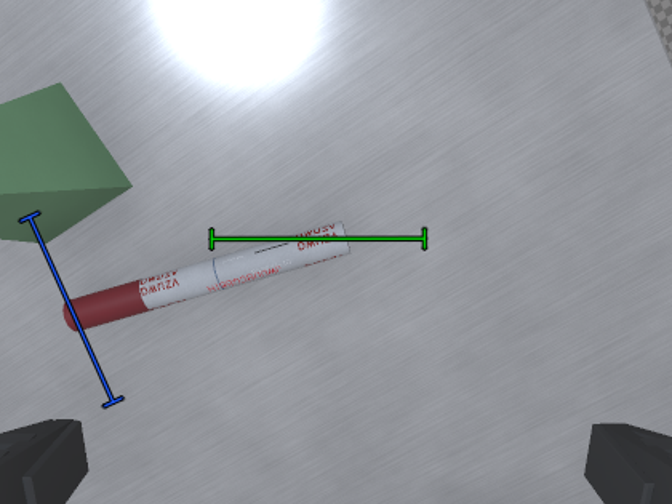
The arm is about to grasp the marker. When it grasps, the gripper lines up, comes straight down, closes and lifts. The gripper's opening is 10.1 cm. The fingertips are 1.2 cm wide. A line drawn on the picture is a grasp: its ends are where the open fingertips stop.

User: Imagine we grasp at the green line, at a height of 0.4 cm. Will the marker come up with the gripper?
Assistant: No.
